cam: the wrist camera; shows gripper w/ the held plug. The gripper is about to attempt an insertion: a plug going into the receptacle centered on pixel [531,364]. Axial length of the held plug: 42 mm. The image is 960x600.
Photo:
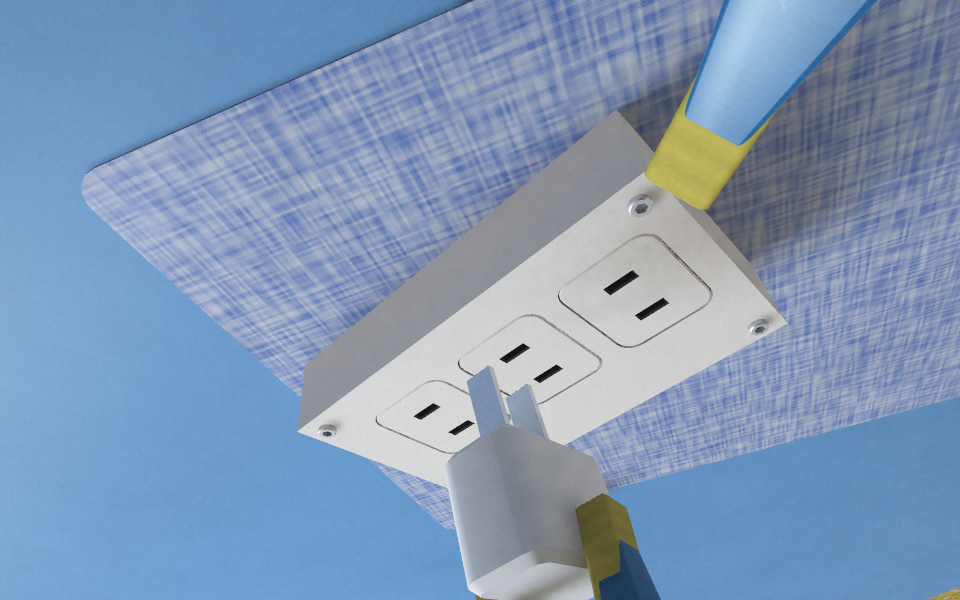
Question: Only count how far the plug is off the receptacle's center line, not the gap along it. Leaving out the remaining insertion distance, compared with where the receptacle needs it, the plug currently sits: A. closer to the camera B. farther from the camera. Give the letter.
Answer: A
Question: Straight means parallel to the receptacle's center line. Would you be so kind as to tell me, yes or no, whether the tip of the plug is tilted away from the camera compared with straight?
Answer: No
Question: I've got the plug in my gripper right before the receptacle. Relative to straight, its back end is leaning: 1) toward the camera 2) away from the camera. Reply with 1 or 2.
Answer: 2
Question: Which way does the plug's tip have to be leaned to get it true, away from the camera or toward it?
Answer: Away
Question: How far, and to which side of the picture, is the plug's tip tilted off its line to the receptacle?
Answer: 6° to the left
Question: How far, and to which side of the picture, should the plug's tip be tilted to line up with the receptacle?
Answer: 6° to the right
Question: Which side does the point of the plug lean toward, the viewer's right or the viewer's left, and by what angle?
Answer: The viewer's left, 6°
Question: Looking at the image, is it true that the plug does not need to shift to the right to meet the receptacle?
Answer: No
